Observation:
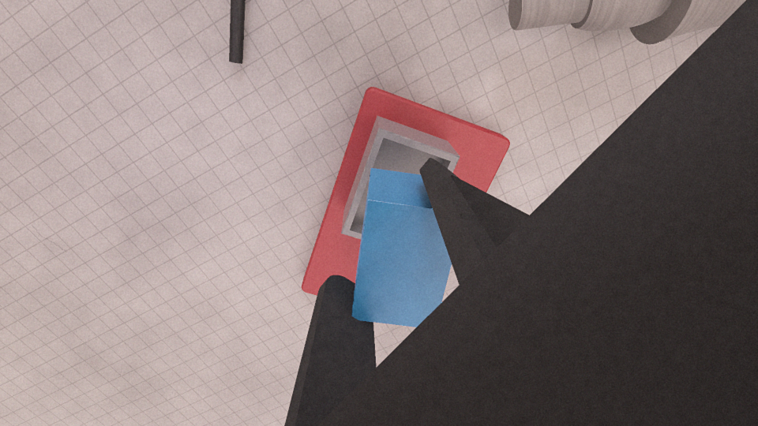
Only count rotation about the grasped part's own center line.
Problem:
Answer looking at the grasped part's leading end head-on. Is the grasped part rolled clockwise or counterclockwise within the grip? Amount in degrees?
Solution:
30 deg clockwise
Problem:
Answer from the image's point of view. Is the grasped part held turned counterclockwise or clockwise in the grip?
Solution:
counterclockwise
